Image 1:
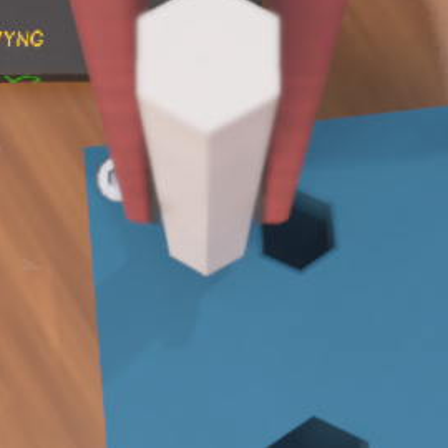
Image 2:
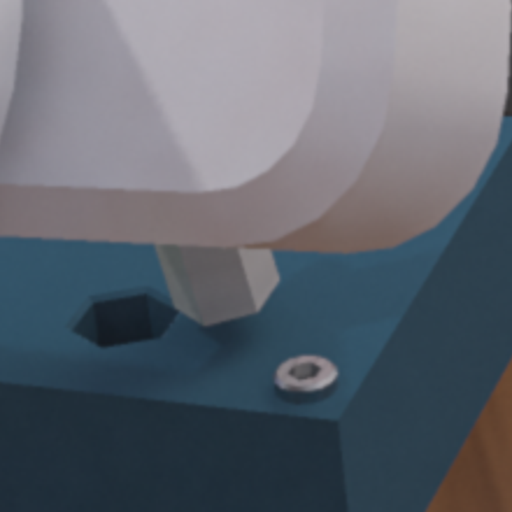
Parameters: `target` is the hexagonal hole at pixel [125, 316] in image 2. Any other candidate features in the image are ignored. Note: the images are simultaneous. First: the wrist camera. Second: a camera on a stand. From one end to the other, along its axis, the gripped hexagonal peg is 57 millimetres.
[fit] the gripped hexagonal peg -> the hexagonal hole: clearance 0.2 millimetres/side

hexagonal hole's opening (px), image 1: (296, 229)
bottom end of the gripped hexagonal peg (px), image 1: (206, 234)
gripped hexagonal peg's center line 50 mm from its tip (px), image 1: (207, 92)
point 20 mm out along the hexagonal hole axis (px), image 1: (297, 209)
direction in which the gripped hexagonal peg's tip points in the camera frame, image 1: [0.03, 0.15, 0.99]
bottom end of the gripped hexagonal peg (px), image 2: (227, 293)
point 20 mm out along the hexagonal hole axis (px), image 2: (101, 158)
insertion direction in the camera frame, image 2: [0.09, 0.85, 0.53]
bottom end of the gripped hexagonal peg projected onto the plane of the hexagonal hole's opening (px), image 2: (231, 327)
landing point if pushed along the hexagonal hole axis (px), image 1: (209, 238)
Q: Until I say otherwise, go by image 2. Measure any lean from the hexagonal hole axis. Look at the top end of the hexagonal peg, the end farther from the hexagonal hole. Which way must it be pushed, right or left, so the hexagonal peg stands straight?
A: Right
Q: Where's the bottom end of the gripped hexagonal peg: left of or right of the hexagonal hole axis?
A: right
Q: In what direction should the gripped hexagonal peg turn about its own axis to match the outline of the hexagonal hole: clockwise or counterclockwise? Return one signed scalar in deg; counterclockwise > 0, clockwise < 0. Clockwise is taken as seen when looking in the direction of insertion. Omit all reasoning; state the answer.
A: 4.8
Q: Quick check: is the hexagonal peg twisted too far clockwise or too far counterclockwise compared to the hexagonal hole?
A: clockwise
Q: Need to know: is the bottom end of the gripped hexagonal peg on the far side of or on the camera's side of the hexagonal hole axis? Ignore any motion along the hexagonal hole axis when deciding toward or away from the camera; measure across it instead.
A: camera's side
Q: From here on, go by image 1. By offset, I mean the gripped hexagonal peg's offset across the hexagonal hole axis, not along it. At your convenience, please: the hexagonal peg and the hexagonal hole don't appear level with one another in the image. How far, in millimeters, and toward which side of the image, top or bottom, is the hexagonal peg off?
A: Toward the bottom, 1.1 mm
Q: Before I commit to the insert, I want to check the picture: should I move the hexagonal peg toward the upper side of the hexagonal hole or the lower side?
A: Move it toward the upper side in the picture.
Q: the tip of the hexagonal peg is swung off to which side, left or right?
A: left
